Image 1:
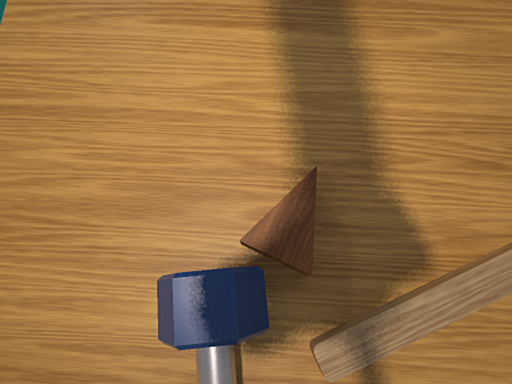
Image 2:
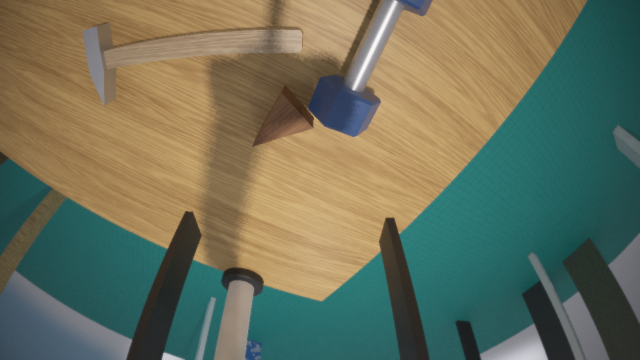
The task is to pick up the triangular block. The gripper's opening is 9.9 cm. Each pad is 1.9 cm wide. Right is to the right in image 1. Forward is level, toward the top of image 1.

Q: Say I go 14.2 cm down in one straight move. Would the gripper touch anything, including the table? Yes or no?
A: No
